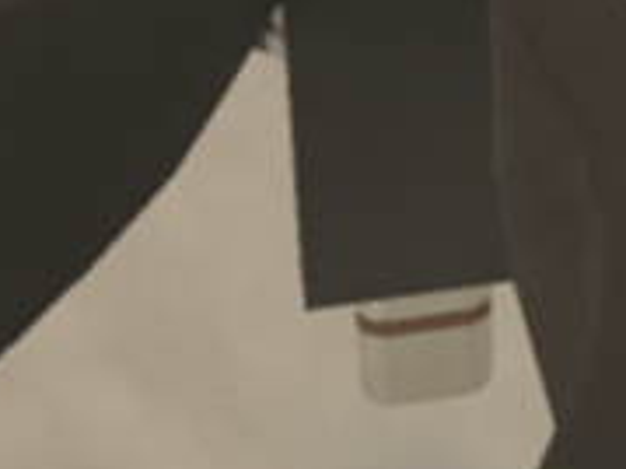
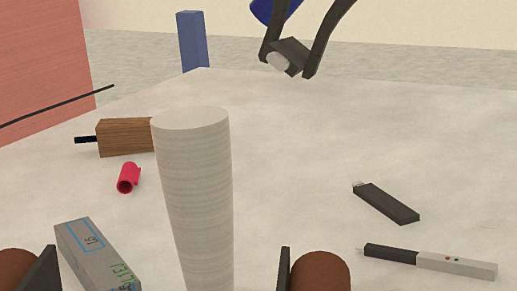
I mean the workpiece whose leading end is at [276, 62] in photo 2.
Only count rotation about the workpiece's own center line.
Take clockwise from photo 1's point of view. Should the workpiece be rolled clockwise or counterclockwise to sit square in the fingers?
Clockwise
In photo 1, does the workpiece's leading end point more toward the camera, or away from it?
Away
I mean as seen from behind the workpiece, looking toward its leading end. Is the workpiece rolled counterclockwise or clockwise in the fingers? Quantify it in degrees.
18 deg counterclockwise
